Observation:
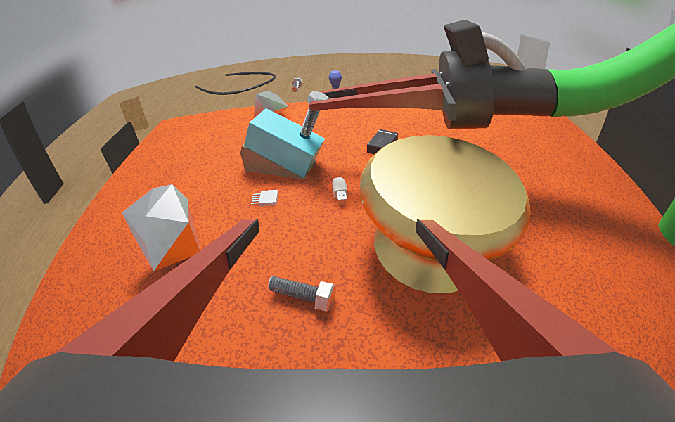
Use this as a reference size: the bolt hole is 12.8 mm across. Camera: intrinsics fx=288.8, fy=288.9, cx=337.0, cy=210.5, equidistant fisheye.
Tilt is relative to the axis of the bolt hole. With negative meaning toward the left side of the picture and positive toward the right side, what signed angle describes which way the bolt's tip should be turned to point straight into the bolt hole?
-2°
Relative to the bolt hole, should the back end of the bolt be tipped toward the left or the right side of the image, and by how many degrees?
Toward the right side, 2 degrees
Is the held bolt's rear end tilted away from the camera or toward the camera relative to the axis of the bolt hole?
Away
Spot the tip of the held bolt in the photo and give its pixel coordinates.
(305, 133)
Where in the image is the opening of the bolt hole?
(304, 135)
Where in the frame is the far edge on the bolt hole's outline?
(306, 131)
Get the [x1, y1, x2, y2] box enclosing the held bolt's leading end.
[300, 129, 310, 136]
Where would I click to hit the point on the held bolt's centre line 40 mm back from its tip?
(317, 100)
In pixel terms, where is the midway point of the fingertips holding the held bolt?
(313, 101)
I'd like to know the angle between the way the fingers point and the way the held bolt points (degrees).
58°
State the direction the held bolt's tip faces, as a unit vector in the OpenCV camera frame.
[-0.36, 0.64, 0.68]
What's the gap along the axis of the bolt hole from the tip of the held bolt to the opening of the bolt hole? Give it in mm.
3 mm
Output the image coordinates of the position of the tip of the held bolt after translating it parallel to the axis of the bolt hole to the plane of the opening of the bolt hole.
(304, 135)
